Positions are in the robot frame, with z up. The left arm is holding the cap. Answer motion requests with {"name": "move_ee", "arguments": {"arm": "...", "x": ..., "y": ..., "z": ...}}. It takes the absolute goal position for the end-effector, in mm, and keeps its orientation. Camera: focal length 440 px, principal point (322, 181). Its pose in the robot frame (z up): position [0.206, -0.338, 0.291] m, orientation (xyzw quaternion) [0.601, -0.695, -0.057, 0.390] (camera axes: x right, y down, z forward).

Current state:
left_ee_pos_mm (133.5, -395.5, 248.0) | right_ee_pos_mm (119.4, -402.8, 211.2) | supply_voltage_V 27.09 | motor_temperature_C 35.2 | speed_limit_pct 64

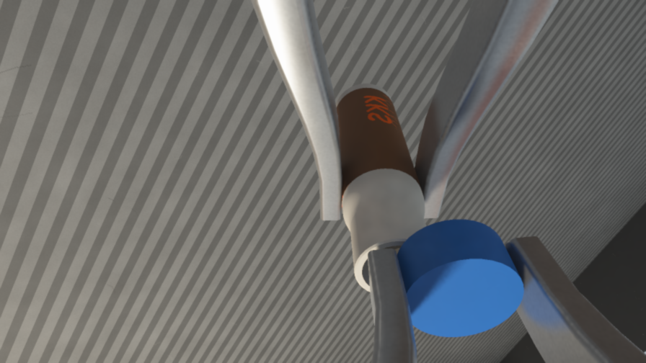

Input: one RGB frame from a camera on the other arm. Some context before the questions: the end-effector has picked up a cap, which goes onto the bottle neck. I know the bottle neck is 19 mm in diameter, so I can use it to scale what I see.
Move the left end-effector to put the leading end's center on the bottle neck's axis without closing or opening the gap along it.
{"name": "move_ee", "arguments": {"arm": "left", "x": 128.2, "y": -385.8, "z": 243.2}}
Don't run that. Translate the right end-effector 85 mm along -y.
{"name": "move_ee", "arguments": {"arm": "right", "x": 119.4, "y": -487.8, "z": 211.2}}
